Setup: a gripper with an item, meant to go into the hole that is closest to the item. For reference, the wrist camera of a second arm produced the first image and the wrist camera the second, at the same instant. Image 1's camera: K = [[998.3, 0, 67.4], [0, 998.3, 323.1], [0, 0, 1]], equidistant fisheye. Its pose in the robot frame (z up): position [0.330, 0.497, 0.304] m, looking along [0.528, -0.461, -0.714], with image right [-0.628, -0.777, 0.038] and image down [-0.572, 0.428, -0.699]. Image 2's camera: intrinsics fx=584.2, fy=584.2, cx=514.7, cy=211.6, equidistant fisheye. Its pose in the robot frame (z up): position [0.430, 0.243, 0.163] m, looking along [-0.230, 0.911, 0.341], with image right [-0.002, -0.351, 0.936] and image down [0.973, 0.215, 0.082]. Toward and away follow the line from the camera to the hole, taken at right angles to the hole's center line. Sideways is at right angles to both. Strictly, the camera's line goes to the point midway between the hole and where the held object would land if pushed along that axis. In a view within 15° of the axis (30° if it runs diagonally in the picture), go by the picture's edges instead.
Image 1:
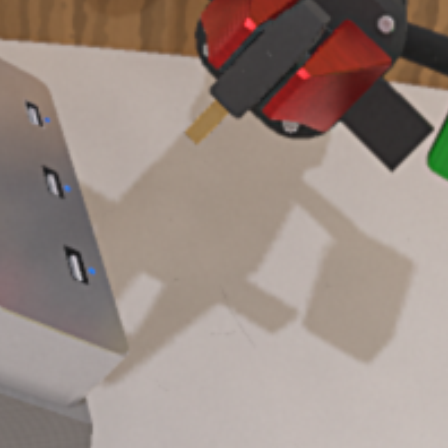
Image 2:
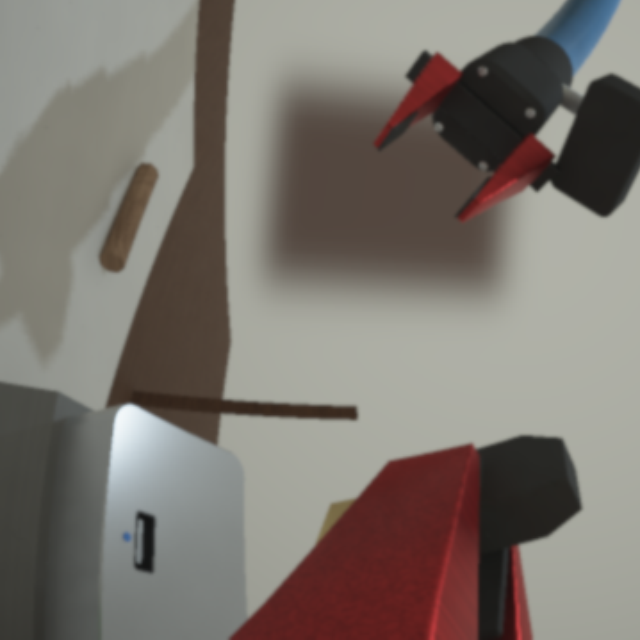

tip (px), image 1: [196, 133]
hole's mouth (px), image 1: [76, 264]
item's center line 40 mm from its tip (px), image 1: [308, 18]
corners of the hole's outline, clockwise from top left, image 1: [64, 246], [78, 252], [87, 283], [73, 277]
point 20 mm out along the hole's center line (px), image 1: [123, 213]
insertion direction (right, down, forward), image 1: [-0.60, 0.63, 0.50]
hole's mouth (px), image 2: [144, 542]
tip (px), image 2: [327, 534]
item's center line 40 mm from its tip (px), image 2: [554, 478]
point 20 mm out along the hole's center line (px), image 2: [209, 540]
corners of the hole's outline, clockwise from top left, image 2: [137, 512], [154, 517], [152, 571], [135, 567]
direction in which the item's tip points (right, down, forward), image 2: [-0.93, 0.35, 0.07]
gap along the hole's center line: 48 mm
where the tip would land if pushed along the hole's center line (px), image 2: [142, 545]
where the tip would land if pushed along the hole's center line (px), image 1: [77, 263]
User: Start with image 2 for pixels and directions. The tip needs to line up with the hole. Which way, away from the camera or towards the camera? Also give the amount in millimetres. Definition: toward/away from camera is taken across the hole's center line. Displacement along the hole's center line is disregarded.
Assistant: away, 1 mm
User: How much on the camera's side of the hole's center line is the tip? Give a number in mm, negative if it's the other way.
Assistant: +1
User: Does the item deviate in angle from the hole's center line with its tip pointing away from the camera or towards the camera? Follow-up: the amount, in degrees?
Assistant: towards, 2°
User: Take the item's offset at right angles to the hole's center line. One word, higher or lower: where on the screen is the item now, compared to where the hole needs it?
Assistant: lower
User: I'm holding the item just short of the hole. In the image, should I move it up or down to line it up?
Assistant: up
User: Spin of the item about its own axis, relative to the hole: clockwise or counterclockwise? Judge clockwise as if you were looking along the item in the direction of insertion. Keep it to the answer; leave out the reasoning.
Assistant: clockwise
